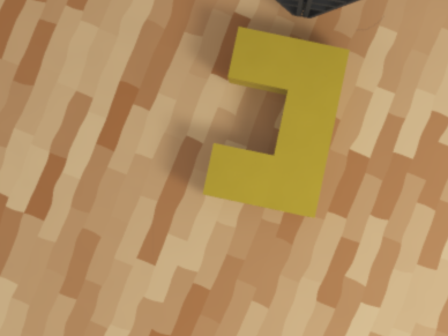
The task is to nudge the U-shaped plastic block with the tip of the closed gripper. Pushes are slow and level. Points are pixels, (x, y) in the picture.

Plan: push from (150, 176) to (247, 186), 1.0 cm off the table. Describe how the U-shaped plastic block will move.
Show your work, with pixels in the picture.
In the picture, it goes mostly right.
The center of mass is at (282, 125).
The push's line passes below the center of mass.
Pushing right, below the center of mass, turns it counterclockwise.
Answer: It slides, and turns counterclockwise by about 20° (seen from above).
